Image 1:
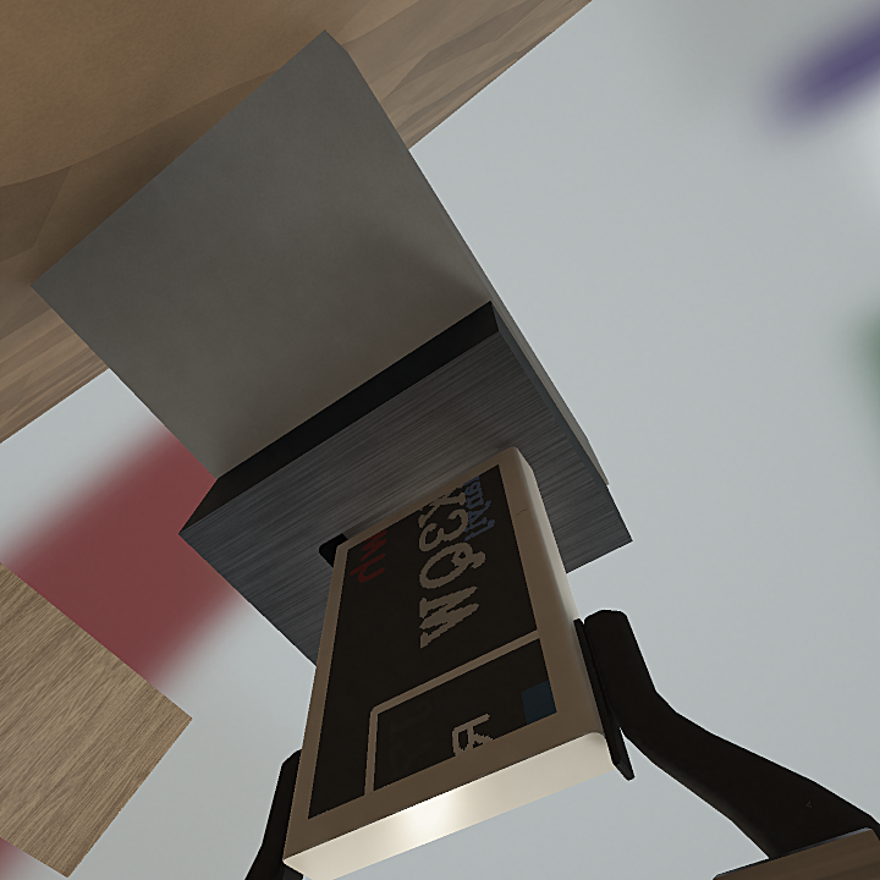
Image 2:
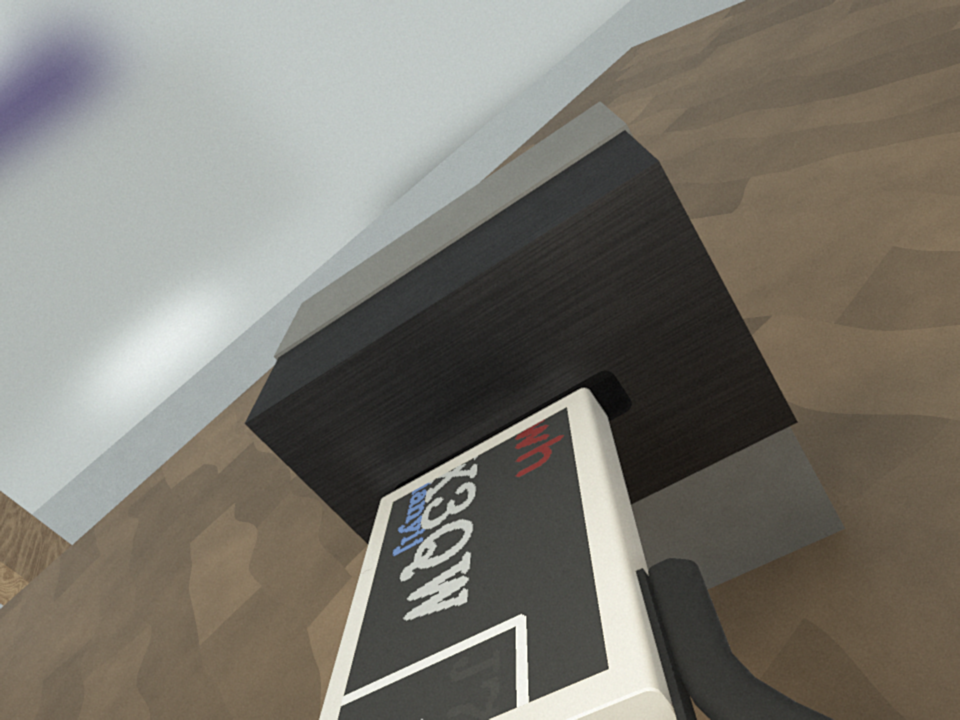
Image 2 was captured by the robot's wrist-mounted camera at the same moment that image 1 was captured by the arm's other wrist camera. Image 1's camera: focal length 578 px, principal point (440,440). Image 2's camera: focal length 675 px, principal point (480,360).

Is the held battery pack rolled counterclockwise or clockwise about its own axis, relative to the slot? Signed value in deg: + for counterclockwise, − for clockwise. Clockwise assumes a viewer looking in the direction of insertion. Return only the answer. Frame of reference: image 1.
0
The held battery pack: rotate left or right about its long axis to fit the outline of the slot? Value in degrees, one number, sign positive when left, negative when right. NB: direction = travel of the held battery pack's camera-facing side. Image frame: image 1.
0
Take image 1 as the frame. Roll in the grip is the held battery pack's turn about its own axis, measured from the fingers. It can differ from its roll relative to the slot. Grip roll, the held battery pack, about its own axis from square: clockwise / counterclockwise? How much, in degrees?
0°
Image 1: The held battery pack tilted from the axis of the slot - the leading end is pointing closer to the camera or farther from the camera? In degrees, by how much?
4° closer
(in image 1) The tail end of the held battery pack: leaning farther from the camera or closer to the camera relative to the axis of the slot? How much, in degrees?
4° farther
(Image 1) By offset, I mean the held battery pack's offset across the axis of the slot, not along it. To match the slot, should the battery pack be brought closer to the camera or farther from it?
Farther
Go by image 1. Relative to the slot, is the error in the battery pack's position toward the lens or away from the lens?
Toward the lens
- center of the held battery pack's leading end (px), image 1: (431,511)
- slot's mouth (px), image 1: (414,515)
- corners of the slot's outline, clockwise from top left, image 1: (314,548), (496,444), (522,480), (342,578)
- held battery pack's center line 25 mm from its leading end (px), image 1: (433,571)
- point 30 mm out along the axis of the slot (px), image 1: (408,583)
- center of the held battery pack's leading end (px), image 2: (489,461)
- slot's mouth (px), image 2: (509,449)
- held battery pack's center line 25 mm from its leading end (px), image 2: (486,525)
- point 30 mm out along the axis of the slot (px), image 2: (516,533)
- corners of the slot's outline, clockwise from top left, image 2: (390,488), (609,366), (636,407), (421,521)
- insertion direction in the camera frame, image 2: [-0.02, -0.48, 0.88]
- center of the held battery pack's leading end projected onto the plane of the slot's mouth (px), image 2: (489,457)
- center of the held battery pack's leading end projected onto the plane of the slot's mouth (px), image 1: (431,508)
